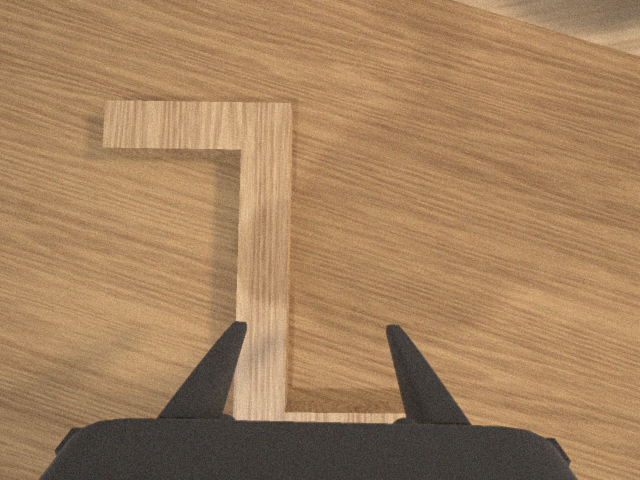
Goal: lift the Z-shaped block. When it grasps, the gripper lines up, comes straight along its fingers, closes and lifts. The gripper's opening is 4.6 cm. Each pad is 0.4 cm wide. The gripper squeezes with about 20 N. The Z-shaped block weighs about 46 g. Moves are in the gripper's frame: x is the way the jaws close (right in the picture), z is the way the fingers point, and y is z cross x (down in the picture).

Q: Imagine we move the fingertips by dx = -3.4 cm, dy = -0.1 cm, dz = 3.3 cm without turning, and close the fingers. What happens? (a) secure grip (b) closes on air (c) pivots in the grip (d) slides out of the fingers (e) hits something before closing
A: b

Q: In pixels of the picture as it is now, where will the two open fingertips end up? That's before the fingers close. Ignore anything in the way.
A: (182, 275) and (292, 278)

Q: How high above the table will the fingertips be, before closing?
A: 1.7 cm

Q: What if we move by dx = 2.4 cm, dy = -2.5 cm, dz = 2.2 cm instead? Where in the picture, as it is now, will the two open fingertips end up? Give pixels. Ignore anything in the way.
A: (320, 235) and (446, 238)

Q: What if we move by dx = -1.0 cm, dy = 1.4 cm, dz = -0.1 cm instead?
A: (220, 361) and (355, 364)
